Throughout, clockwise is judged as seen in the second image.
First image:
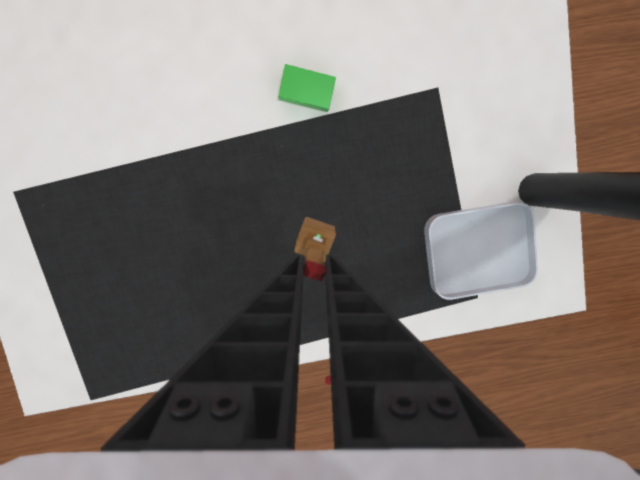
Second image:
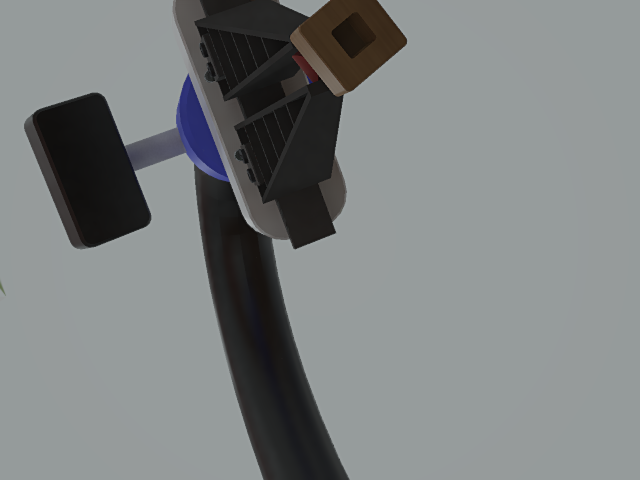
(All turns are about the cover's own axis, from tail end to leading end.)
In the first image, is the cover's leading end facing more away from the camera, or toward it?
Away

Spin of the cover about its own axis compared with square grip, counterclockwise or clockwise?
Counterclockwise

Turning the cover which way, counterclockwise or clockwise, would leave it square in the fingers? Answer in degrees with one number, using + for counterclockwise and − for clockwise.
-19.6
